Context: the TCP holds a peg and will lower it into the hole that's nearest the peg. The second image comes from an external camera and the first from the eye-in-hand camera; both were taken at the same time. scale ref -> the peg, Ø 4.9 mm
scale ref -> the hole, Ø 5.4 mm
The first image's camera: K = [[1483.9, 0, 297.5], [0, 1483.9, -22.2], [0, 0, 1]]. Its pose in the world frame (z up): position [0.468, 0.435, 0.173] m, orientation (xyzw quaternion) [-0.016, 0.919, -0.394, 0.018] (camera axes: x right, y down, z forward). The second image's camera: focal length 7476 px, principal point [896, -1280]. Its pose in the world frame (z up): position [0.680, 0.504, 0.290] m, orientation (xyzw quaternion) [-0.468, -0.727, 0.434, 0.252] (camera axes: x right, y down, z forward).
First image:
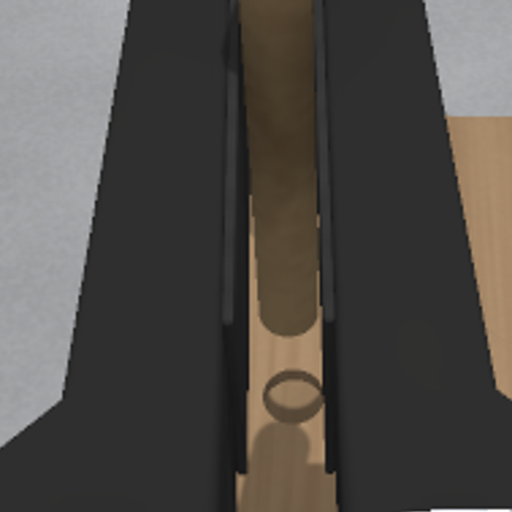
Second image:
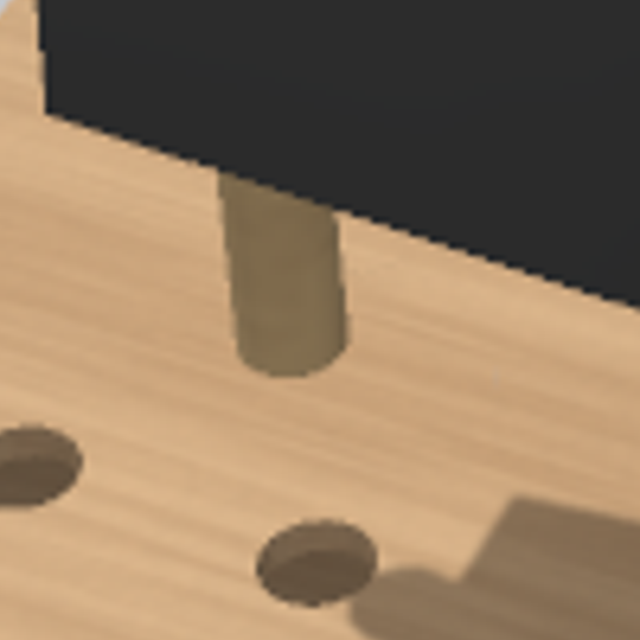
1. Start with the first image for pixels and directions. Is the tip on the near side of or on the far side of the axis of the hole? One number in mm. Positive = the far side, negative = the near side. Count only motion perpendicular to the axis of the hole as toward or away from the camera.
0
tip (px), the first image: [288, 313]
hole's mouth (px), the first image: [293, 396]
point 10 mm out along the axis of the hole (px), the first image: [290, 332]
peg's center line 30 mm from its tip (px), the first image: [278, 61]
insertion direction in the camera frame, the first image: [0.02, 0.73, 0.69]
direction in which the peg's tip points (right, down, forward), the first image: [0.02, 0.73, 0.69]
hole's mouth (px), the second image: [317, 563]
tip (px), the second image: [293, 345]
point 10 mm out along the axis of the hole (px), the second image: [299, 391]
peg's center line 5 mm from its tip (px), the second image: [283, 257]
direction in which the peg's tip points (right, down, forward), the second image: [0.04, 0.87, 0.49]
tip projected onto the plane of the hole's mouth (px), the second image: [316, 564]
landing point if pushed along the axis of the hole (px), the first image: [292, 396]
